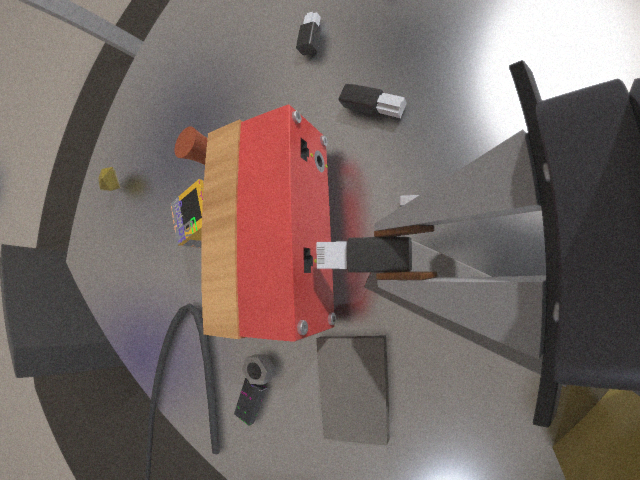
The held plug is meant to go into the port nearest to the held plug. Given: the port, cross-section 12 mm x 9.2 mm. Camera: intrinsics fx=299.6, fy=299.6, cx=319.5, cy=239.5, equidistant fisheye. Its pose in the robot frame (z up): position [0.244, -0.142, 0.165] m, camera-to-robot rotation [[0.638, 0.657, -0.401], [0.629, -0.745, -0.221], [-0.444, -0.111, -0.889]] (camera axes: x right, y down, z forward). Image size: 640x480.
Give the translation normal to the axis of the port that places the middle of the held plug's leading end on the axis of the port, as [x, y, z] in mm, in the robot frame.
[1.1, -1.0, -3.6]

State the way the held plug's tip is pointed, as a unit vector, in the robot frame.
[-0.73, -0.69, 0.06]

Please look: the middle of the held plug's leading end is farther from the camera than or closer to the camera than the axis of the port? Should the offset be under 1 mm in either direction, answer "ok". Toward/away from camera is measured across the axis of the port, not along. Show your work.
Tip at (319, 255), port at (307, 260)
Gap along the axis ≈ 8.2 mm
Pushed straight in, it lands at (303, 256)
Its miss has a component of 3.6 px closer to the camera
Scale that way ≈ 1.03 px/mm
Offset = 3.6 / 1.03 = 3.5 mm
Answer: Closer

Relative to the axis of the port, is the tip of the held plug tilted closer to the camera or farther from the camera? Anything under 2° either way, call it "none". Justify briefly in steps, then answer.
Tip at (319, 255)
30 mm back along its center line: (385, 254)
If it were straight, that would be at (383, 249)
The difference has a component of 0.9 px farther from the camera
At about 0.56 px/mm, that's 0.9 / 0.56 = 1.6 mm
Its back end leans asin(1.6 / 30) = 3° that way, so its tip points closer to the camera
Answer: Closer

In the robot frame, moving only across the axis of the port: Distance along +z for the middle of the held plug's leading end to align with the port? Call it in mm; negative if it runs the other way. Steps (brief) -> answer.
Move down in the image ≈ 1.8 mm, along [0.73, -0.68, -0.10]
Move farther from the camera ≈ 3.5 mm, along [-0.07, 0.07, -1.00]
z: 1.8 × -0.1 + 3.5 × -1.0 = -3.7 mm
Answer: -3.7

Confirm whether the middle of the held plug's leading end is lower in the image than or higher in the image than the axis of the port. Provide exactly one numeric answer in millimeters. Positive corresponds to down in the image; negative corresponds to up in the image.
-1.8

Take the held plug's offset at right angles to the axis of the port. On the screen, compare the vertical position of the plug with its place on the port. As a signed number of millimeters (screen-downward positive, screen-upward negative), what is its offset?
-1.8 mm

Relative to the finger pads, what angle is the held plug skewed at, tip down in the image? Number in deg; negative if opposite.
-3

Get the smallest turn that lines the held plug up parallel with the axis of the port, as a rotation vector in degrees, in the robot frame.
[3, -2, 4]
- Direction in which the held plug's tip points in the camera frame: [-0.92, 0.03, 0.39]
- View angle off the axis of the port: 61°
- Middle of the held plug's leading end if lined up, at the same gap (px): (322, 259)
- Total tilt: 5°
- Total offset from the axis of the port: 3.9 mm
